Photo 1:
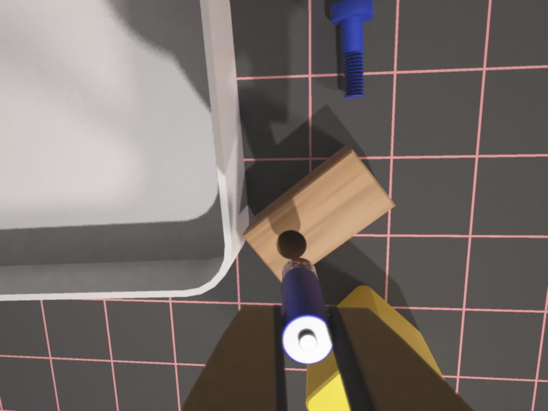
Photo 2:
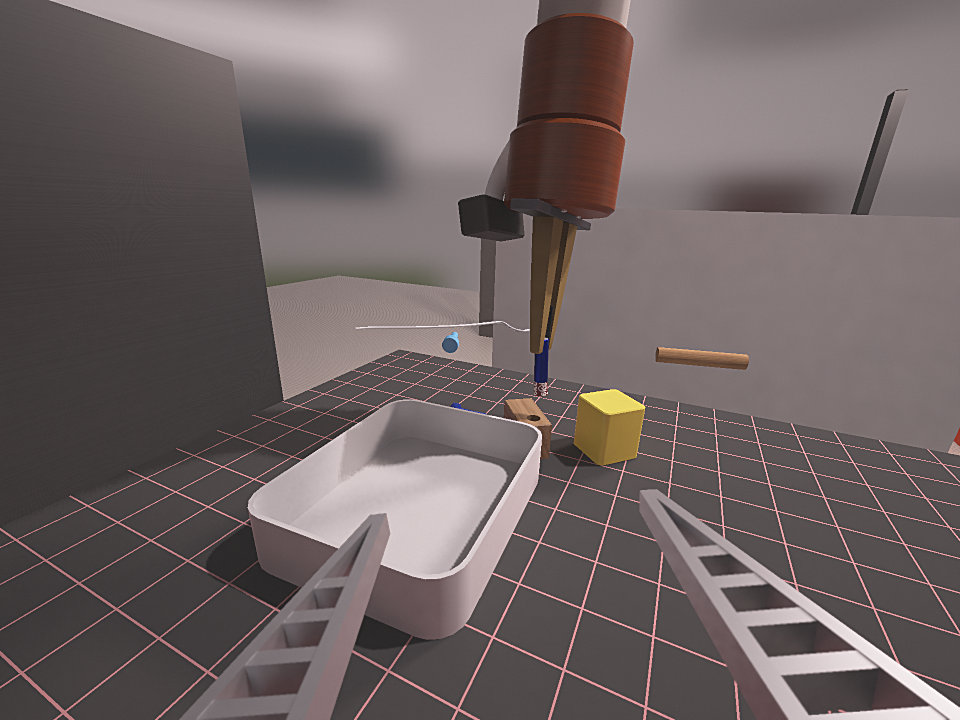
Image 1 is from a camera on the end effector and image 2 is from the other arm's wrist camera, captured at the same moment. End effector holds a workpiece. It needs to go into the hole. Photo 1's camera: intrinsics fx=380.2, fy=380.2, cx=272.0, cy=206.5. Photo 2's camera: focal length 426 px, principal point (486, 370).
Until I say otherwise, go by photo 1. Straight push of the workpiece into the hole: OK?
Not yet. Tilt the workpiece's back end 4 degrees left and 5 degrees to the far side, pivoting on its tip. Shift the workpiece 3.9 mm left and 2.5 mm to the near side. Then guide it straight in.
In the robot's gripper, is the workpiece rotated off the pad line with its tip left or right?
right
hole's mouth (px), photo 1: (291, 244)
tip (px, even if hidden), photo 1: (298, 273)
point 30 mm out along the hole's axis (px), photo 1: (284, 276)
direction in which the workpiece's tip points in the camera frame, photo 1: [0.03, -0.12, 0.99]
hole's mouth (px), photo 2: (533, 418)
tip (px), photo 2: (540, 394)
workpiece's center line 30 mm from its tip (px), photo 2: (541, 356)
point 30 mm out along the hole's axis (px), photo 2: (536, 382)
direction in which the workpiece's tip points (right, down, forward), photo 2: [0.01, 0.97, 0.25]
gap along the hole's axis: 19.5 mm
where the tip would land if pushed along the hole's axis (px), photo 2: (538, 417)
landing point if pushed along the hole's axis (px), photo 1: (301, 253)
